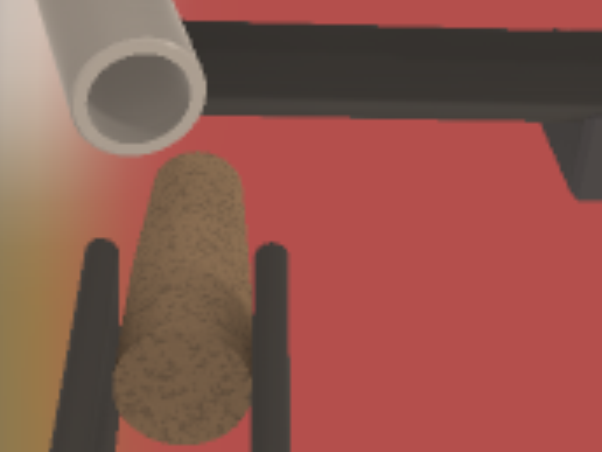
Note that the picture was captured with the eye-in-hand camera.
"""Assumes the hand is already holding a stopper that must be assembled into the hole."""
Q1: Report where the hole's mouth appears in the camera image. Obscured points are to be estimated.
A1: (139, 99)
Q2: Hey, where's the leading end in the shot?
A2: (197, 190)
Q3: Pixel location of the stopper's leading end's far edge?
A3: (209, 228)
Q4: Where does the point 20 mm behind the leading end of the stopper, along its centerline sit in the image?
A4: (189, 295)
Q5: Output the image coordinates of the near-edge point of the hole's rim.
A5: (123, 57)
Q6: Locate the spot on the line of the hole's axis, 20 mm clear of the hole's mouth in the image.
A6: (175, 199)
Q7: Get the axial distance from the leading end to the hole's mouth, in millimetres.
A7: 18.5
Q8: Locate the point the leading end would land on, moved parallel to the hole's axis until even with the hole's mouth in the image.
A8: (162, 99)
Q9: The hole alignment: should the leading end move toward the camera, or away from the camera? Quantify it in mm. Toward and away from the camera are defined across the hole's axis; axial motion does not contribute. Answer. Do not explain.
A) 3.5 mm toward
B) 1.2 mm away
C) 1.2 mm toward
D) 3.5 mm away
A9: C
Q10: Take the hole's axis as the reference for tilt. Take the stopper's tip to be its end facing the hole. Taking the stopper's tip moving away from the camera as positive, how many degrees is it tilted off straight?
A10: 9°
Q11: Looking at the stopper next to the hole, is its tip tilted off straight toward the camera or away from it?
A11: Its tip is tilted off away from the camera.
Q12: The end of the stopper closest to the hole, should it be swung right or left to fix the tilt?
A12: It should be swung left.
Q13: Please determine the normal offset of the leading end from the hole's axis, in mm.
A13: 2.8
